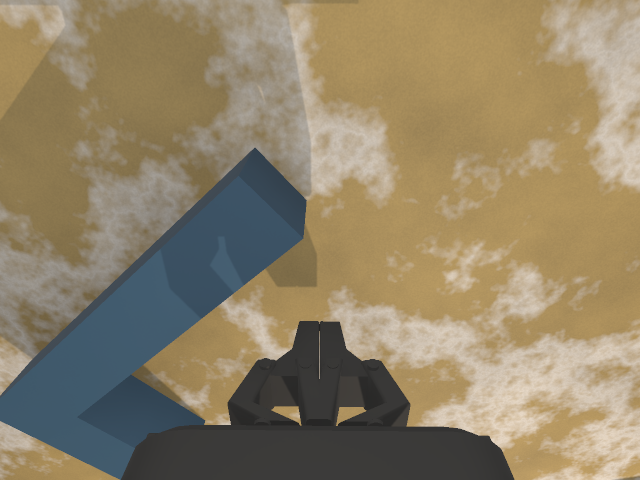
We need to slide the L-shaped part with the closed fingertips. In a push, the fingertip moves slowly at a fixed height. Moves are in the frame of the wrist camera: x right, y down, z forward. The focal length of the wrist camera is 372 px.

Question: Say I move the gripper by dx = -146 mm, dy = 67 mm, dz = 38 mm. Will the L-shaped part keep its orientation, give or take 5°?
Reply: No.

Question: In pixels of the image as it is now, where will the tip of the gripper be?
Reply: (55, 439)
